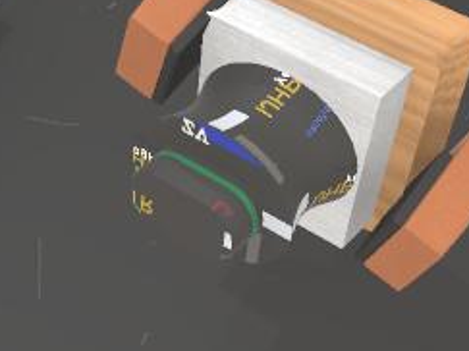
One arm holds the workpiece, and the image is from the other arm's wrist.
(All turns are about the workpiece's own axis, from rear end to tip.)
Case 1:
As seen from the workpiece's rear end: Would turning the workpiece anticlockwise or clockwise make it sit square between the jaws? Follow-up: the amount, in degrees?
20 degrees anticlockwise

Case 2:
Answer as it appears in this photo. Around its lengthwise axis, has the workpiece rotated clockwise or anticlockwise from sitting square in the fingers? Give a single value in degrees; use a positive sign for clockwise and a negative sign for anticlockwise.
-20

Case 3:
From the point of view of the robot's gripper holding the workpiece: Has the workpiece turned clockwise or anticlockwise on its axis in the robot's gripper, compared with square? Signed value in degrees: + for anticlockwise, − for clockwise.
-20

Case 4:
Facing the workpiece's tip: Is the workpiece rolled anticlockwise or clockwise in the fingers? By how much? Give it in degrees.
20 degrees anticlockwise
